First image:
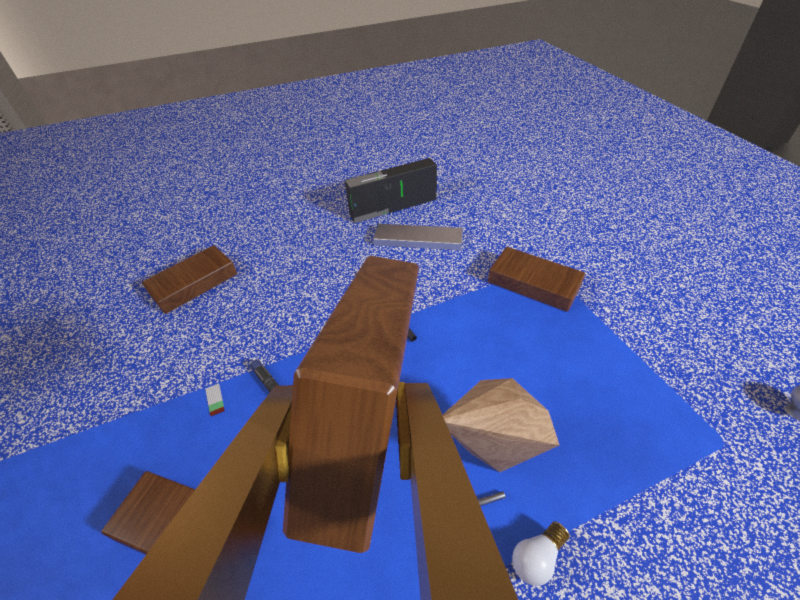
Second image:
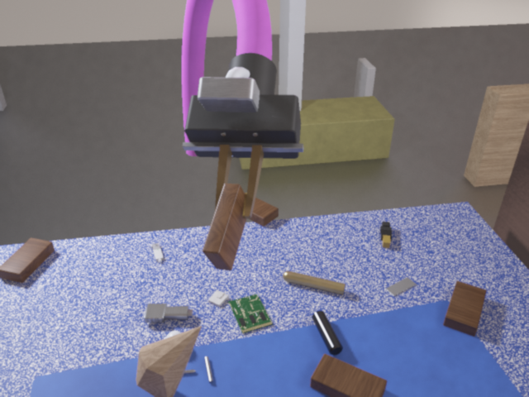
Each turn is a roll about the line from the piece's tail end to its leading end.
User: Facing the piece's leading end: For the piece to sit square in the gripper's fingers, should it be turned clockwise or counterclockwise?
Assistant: clockwise
